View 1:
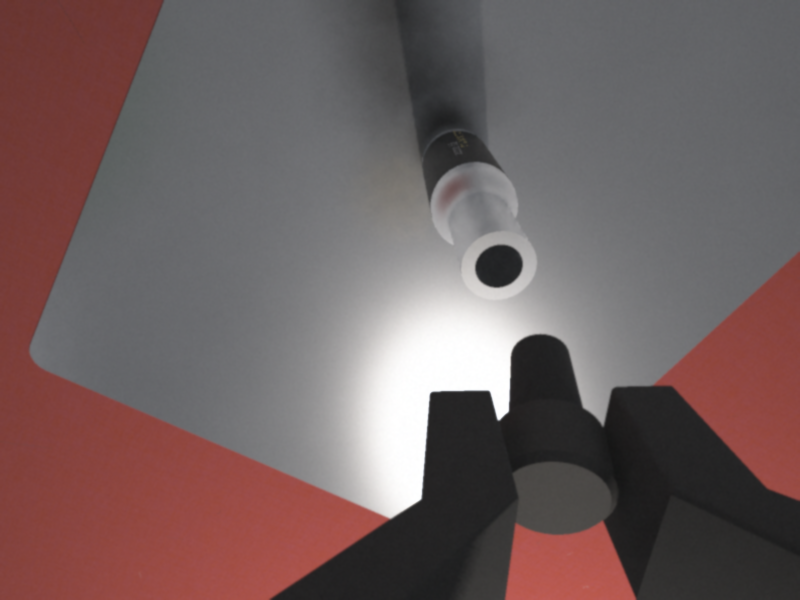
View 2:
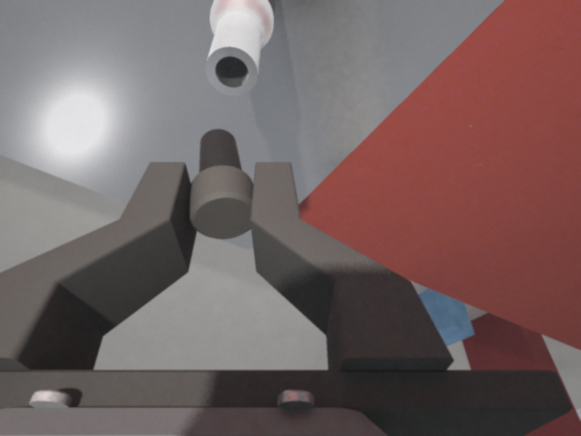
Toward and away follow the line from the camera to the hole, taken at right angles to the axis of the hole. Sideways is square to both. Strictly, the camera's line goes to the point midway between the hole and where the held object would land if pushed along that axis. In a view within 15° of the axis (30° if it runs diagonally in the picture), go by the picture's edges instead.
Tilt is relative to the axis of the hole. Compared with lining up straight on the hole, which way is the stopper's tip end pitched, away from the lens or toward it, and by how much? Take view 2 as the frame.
Away from the lens, 5°
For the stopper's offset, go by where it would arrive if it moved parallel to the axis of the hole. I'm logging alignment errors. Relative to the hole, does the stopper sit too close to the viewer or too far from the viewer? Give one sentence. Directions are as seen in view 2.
It sits too far from the viewer.
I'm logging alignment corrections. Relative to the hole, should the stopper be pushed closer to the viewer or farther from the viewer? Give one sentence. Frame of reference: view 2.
It should be pushed closer to the viewer.
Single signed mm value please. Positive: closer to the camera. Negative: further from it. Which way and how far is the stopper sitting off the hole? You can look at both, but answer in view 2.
-1
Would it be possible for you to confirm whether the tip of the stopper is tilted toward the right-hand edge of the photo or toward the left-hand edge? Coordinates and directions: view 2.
It is tilted toward the left-hand edge.
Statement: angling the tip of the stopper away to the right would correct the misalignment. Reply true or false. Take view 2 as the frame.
true
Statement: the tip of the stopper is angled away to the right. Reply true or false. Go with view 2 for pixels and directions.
false
